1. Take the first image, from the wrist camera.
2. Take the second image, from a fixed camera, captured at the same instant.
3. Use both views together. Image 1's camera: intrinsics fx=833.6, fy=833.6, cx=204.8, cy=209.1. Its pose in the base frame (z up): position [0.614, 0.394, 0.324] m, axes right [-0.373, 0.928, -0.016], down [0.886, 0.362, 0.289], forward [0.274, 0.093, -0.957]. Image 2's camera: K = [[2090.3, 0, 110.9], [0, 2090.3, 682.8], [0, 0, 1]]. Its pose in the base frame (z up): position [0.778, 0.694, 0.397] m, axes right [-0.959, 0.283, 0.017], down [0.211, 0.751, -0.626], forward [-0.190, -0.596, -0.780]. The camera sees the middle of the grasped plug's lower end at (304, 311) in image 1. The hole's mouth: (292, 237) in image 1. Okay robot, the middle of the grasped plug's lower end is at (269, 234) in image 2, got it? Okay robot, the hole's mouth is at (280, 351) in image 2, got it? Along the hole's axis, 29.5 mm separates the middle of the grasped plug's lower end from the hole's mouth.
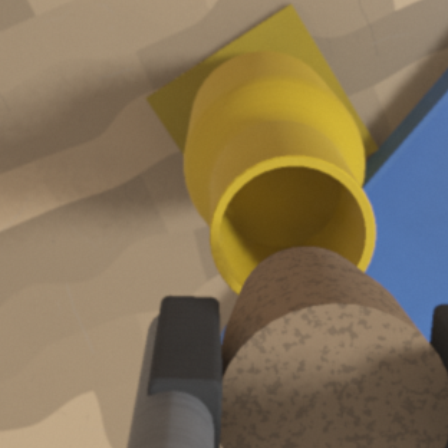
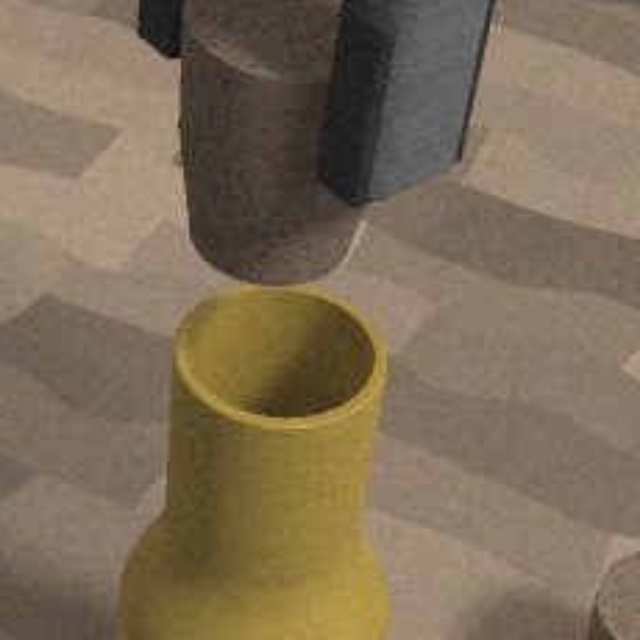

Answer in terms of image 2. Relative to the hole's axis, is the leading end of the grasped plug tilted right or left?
Left
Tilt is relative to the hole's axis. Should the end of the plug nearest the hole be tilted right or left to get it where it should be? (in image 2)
right
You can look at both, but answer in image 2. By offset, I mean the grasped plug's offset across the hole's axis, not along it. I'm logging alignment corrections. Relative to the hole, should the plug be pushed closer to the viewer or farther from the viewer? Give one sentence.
It should be pushed farther from the viewer.
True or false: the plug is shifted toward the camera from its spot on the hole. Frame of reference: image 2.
True
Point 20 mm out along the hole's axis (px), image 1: (300, 267)
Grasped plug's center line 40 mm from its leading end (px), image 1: (332, 408)
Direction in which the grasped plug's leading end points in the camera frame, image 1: [0.00, -0.26, 0.97]
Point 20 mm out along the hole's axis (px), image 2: (289, 265)
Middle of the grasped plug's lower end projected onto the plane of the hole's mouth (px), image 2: (257, 364)
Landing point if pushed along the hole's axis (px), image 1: (291, 259)
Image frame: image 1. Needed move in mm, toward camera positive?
5.4 mm
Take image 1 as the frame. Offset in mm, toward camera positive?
-5.4 mm
